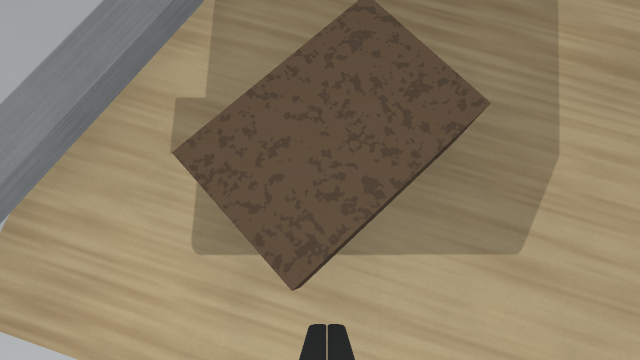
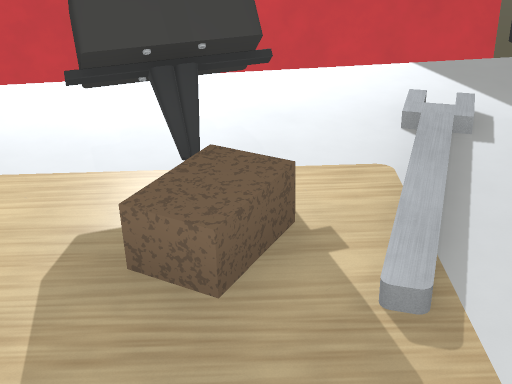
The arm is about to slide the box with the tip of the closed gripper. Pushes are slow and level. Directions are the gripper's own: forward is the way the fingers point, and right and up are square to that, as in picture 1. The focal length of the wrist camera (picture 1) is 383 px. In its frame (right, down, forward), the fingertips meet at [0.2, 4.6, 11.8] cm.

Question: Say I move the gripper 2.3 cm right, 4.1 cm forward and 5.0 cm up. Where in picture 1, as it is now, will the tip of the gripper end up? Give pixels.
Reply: [391, 132]

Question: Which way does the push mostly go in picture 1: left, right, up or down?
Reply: up

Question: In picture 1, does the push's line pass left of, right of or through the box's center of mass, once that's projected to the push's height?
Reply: Right of it

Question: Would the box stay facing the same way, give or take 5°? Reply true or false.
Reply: false

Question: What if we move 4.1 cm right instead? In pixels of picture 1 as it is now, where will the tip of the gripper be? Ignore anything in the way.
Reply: [462, 330]
